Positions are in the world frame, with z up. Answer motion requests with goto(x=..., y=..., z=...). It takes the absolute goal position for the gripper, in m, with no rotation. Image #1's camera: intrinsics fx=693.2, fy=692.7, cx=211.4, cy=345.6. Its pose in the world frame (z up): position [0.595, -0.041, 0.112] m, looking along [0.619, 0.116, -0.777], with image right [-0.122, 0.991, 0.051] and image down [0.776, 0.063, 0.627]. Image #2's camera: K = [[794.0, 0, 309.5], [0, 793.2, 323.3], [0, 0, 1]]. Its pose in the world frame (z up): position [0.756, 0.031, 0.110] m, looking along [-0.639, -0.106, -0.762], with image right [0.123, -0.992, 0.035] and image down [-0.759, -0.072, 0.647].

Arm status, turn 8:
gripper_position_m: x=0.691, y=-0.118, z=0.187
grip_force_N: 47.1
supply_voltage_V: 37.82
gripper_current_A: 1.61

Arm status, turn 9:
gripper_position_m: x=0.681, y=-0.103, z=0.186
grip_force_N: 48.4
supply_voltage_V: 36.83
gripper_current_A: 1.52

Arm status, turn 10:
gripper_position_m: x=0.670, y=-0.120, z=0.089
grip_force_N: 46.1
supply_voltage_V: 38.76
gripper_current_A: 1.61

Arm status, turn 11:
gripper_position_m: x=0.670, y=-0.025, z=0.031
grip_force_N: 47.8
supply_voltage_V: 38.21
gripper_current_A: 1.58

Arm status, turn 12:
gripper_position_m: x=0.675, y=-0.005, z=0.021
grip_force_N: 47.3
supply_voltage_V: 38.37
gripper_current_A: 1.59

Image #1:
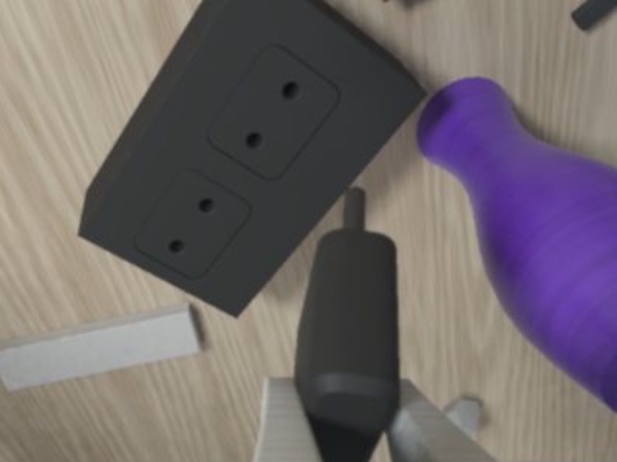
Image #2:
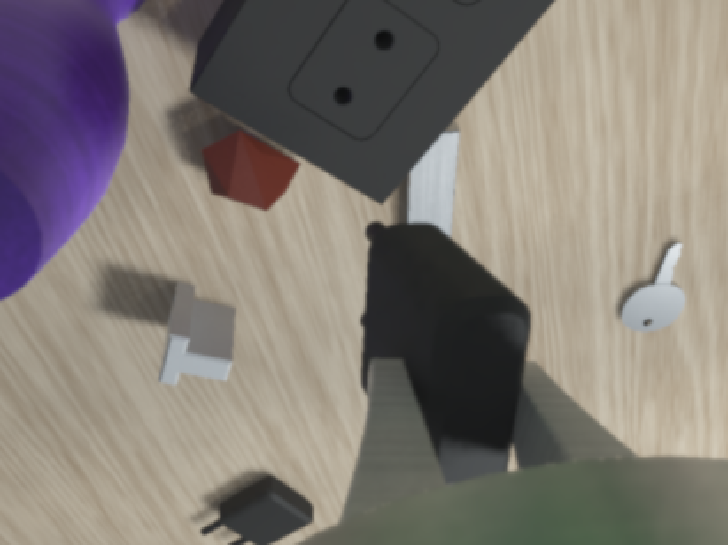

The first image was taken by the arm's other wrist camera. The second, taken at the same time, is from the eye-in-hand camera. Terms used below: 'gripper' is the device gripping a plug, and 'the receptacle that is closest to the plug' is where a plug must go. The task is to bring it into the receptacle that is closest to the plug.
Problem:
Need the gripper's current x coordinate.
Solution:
0.675
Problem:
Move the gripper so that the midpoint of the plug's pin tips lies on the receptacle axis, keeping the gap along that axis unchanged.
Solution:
goto(x=0.683, y=-0.009, z=0.021)
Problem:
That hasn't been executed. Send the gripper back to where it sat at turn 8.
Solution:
goto(x=0.691, y=-0.118, z=0.187)
